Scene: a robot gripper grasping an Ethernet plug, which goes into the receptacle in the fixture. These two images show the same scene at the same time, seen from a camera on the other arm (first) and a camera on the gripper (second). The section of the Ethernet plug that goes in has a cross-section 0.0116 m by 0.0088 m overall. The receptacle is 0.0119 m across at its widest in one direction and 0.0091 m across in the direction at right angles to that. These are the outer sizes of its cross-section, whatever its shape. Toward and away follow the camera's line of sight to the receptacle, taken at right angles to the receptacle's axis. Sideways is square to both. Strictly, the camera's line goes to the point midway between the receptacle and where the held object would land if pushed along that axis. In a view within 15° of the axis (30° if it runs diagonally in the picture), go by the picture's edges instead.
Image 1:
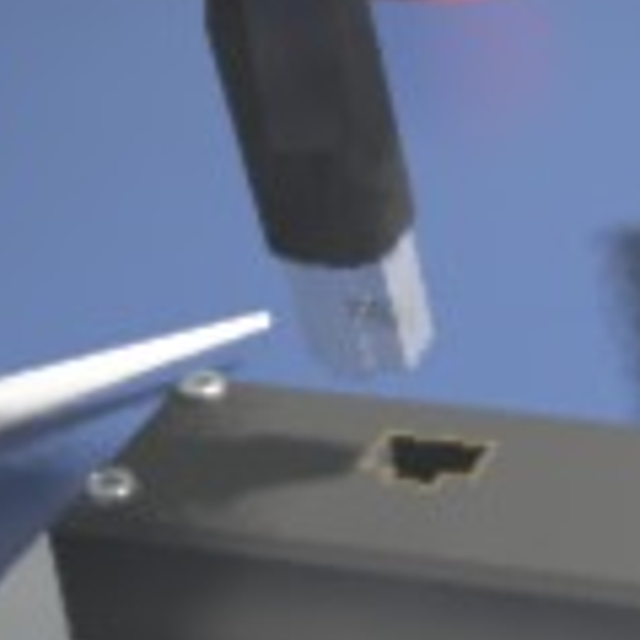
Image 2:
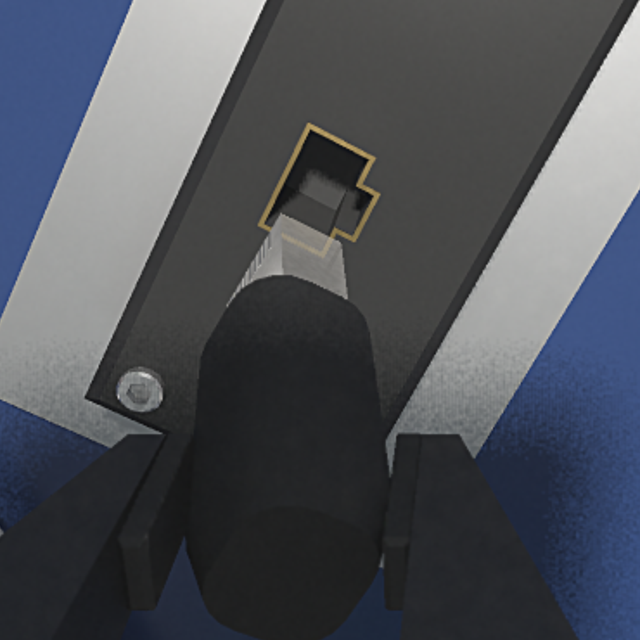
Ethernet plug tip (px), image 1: (372, 349)
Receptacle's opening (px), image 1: (429, 455)
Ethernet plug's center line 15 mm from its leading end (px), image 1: (342, 231)
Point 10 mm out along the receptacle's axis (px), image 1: (420, 373)
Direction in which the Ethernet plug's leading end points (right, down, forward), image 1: [0.15, 0.71, 0.69]
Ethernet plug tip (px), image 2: (283, 273)
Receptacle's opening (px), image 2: (316, 191)
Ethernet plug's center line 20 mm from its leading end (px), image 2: (286, 378)
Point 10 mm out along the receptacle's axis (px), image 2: (303, 221)
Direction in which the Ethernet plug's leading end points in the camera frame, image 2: [-0.17, -0.52, 0.84]
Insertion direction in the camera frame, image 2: [-0.02, -0.42, 0.91]
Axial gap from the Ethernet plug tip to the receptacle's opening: 13 mm
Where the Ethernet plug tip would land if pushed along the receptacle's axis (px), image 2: (300, 232)
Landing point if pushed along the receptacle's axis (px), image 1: (384, 453)

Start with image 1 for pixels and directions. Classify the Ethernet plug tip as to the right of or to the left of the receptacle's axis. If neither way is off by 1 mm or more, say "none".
Left

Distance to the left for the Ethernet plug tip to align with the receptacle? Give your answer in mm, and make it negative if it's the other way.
-5

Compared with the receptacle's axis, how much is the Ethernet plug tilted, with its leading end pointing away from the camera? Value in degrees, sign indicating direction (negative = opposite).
9

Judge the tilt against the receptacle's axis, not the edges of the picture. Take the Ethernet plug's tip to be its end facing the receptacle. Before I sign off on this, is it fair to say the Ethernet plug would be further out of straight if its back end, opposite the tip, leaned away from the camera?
No

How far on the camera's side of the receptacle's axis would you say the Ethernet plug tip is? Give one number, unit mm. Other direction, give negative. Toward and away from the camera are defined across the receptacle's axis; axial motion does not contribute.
-2

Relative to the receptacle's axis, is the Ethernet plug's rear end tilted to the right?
No

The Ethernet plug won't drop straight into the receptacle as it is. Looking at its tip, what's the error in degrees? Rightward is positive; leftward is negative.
+6°

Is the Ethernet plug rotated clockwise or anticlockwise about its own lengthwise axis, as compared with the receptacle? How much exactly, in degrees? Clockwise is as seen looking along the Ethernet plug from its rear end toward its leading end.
Clockwise, 3°

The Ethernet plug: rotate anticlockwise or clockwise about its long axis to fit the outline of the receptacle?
Anticlockwise
